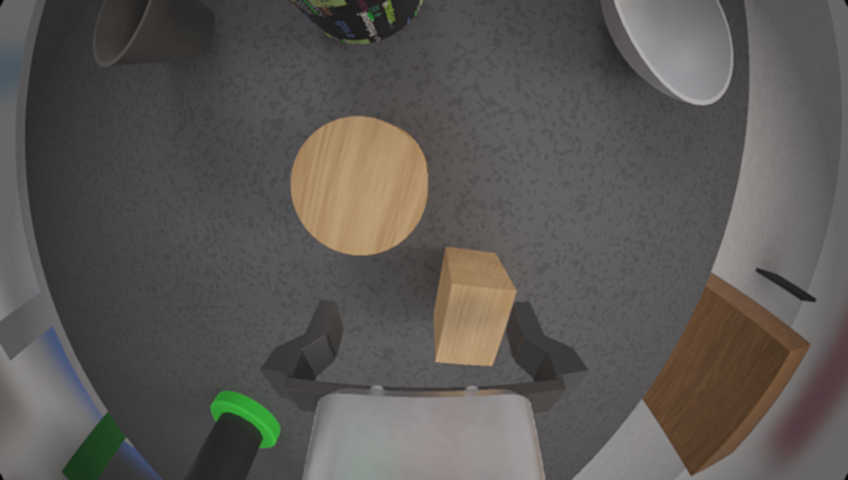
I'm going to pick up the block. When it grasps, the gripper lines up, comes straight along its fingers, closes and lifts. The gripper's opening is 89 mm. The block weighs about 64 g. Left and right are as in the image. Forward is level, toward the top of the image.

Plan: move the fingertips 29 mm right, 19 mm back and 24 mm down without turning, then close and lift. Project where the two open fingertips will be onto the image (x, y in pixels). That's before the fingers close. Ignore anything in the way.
[400, 321] and [539, 318]

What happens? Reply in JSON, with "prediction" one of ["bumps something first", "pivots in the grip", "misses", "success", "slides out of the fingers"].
{"prediction": "success"}

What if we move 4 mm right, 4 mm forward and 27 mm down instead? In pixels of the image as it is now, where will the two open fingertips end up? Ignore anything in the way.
[356, 286] and [505, 286]

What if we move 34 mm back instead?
[348, 362] and [501, 363]

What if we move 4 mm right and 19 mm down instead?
[354, 298] and [507, 298]

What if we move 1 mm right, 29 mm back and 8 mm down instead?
[352, 348] and [501, 349]

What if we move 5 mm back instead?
[341, 323] and [508, 323]

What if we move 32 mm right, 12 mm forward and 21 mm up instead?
[396, 321] and [585, 315]

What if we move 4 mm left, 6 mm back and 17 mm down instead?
[341, 308] and [493, 309]
